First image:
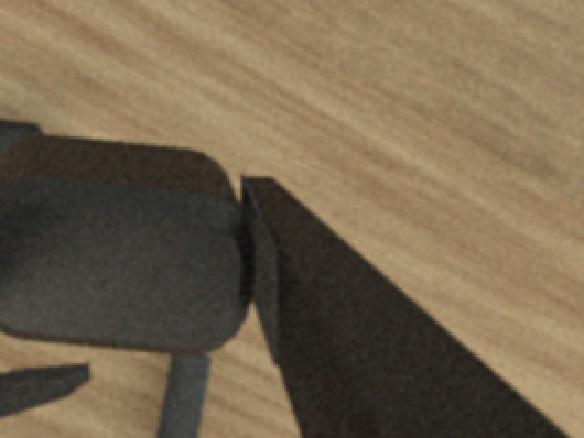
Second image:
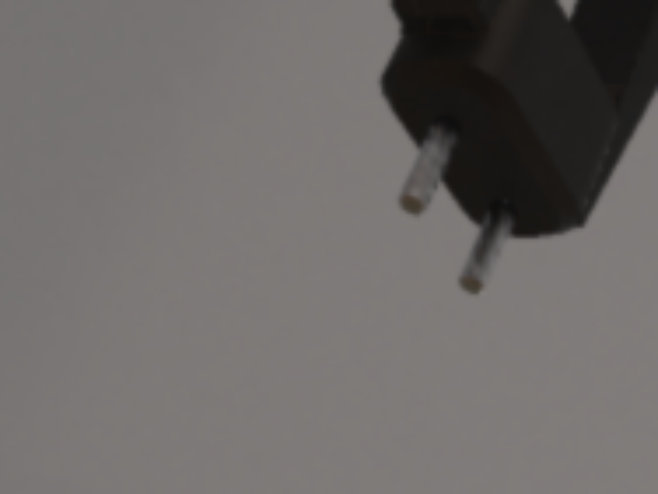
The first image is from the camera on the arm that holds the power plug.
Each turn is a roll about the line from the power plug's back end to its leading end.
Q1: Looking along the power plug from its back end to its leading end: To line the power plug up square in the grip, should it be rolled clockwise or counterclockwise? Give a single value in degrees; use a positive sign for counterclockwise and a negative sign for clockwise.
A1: 6
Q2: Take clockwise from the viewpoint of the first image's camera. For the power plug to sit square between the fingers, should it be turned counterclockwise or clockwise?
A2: Counterclockwise
